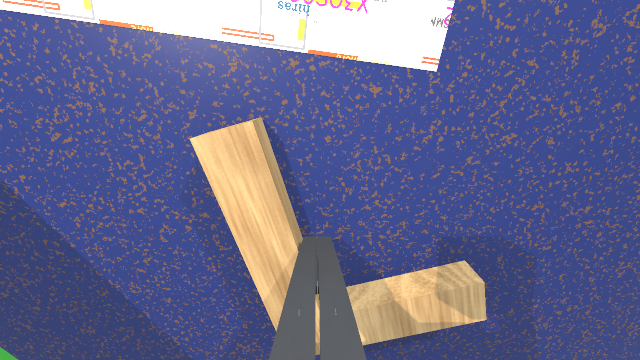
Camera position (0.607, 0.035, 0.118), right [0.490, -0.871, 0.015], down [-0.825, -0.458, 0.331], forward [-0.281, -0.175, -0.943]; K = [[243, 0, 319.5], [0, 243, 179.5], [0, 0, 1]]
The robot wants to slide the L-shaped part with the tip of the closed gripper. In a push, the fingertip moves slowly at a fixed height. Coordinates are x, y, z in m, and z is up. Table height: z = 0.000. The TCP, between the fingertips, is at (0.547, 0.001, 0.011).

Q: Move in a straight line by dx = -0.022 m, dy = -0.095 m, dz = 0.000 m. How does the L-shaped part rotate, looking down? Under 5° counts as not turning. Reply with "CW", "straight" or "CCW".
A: CW

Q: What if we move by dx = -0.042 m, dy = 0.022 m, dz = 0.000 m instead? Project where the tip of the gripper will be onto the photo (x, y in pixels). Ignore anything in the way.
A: (243, 280)

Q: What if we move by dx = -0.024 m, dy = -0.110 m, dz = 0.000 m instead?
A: (453, 343)

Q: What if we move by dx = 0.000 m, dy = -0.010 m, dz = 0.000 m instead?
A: (333, 247)

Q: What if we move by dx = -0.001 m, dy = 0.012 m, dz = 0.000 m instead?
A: (293, 231)
